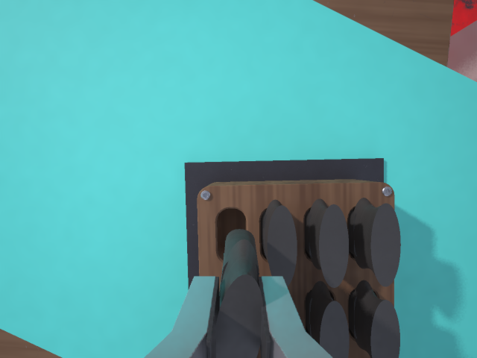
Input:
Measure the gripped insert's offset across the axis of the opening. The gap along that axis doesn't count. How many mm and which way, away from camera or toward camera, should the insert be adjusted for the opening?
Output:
3.2 mm toward the camera.

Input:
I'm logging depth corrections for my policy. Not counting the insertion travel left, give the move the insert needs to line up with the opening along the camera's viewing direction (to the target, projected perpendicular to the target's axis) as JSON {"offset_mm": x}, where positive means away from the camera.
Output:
{"offset_mm": -3.2}

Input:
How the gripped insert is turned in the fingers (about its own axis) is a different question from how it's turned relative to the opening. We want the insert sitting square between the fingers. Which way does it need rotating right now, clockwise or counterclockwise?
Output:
It needs rotating counterclockwise, by 7°.

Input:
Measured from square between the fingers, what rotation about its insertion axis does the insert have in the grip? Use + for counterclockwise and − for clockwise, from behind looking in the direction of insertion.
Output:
-7°

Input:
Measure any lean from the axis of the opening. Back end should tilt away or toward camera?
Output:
toward

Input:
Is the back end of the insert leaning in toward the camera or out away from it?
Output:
away

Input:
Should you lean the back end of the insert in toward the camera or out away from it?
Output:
toward

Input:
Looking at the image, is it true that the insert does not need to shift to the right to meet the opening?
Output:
Yes

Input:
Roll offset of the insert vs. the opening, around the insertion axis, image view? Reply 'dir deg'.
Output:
cw 8

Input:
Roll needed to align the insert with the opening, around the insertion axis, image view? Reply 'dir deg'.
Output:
ccw 8
